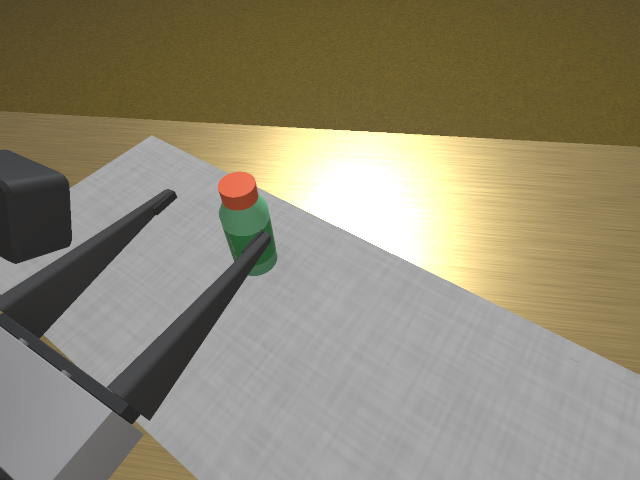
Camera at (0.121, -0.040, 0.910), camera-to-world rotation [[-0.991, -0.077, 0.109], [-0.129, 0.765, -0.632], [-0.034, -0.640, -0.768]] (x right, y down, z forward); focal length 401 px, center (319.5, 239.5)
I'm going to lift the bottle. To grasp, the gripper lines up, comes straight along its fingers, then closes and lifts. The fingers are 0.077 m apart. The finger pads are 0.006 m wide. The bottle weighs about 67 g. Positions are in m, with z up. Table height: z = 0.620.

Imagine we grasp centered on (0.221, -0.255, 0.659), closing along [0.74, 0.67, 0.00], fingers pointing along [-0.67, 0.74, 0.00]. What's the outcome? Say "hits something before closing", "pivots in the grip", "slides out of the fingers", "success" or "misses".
success
